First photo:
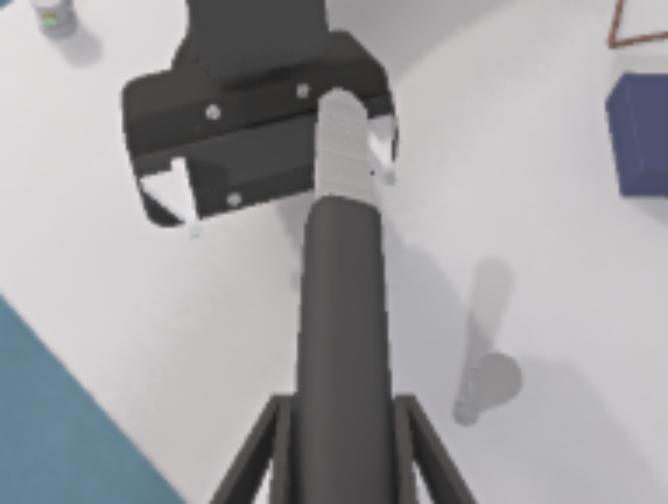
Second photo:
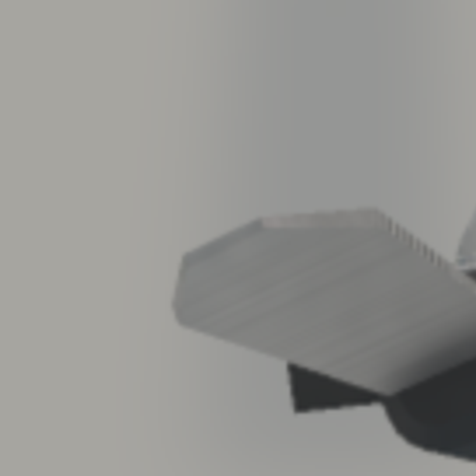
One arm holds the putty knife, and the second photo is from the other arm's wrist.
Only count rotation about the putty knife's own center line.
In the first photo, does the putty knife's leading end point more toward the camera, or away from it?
Away
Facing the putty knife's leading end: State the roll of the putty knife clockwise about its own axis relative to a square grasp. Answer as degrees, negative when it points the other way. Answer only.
-17.1
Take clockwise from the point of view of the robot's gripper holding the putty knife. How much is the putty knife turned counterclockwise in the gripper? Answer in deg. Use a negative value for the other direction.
-17.1
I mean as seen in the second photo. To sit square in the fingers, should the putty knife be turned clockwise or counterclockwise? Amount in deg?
17.1° clockwise
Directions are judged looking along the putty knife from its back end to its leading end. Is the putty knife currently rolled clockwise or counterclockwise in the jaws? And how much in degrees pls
17.1° clockwise
